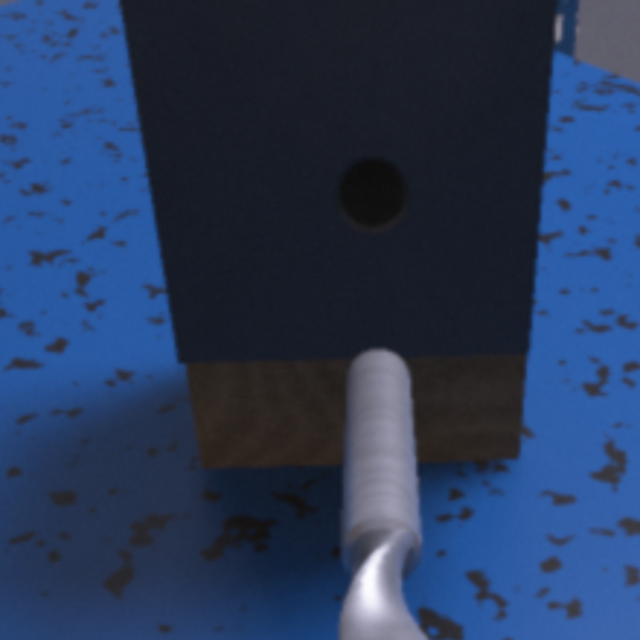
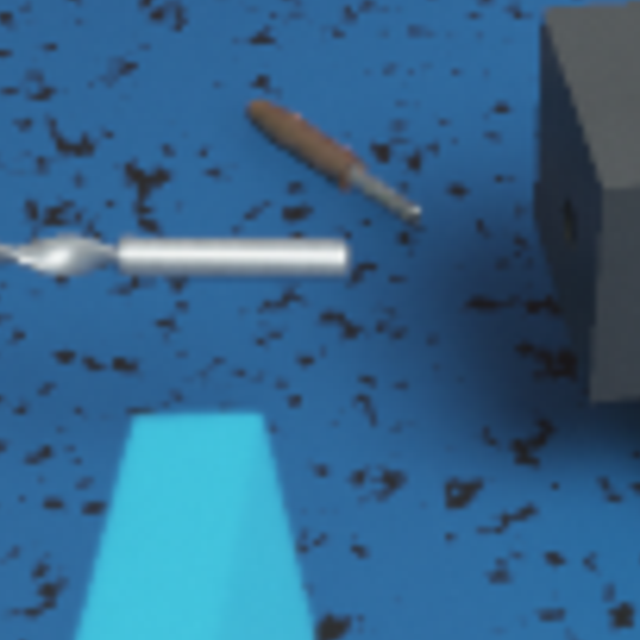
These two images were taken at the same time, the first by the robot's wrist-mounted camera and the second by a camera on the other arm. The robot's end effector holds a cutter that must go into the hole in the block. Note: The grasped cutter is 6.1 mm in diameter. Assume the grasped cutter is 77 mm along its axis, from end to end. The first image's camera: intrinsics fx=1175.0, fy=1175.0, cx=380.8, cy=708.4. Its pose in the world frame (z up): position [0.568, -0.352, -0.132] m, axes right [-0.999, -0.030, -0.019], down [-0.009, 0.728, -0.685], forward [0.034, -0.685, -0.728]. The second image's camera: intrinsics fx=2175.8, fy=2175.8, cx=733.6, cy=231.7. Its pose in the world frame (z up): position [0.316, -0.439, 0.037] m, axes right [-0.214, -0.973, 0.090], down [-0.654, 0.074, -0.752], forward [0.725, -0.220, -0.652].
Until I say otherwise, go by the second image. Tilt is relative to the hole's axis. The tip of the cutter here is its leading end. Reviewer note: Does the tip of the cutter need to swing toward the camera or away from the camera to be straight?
The tip needs to swing 6° toward the camera.

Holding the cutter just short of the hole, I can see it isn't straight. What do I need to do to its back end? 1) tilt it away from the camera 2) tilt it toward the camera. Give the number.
1

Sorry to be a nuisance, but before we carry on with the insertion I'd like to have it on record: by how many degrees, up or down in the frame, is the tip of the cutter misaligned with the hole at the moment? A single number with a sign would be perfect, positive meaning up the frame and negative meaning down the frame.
-7°

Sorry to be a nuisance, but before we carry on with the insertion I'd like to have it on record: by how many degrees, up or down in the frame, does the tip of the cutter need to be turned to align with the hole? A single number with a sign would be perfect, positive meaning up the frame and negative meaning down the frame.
+7°

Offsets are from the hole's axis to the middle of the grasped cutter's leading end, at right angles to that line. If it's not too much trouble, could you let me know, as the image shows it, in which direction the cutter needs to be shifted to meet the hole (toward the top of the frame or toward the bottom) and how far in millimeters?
Toward the top of the frame, 2 mm

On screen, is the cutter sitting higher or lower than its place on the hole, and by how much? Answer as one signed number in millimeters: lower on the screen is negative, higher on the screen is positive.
-2 mm

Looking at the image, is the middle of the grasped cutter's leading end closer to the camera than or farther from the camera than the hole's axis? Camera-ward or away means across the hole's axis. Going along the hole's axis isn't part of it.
farther
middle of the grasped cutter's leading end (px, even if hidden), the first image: [378, 378]
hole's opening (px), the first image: [372, 196]
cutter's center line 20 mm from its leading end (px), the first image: [380, 469]
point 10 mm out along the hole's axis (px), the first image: [373, 234]
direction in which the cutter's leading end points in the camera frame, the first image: [-0.01, -0.61, 0.79]
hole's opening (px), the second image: [568, 222]
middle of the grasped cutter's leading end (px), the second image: [346, 259]
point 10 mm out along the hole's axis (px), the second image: [507, 229]
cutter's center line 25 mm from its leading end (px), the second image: [182, 257]
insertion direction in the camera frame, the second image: [0.96, -0.11, 0.25]
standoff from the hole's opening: 35 mm
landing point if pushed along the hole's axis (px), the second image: [568, 235]
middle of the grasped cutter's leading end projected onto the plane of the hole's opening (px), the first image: [373, 218]

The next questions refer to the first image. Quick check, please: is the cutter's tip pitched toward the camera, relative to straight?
No

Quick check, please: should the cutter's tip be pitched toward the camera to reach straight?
Yes
